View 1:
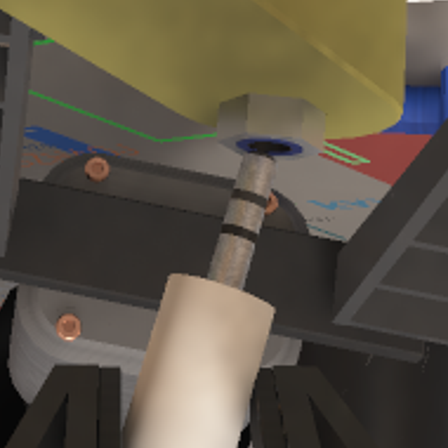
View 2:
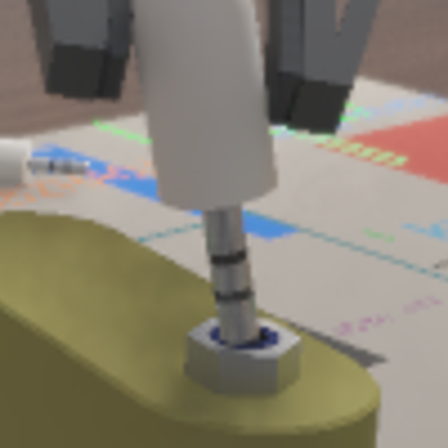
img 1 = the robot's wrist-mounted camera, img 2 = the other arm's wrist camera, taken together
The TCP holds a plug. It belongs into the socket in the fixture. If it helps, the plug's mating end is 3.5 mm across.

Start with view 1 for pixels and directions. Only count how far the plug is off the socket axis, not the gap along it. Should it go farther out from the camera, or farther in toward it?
Farther in toward the camera, 2.0 mm.

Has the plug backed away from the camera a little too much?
Yes

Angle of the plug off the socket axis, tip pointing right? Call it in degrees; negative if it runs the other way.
12

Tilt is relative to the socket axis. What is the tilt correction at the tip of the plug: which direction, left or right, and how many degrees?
Left, 12°

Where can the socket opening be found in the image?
[269, 146]

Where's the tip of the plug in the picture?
[262, 155]

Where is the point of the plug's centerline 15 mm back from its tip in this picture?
[218, 303]

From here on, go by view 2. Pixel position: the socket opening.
[244, 336]

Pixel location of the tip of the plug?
[240, 339]

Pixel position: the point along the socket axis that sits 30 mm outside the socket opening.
[269, 3]

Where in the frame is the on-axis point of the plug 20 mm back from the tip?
[208, 123]

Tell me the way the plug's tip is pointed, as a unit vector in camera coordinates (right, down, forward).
[0.16, 0.93, 0.33]

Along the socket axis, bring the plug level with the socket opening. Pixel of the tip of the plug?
[240, 344]

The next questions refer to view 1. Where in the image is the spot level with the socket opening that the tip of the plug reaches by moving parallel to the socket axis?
[262, 151]
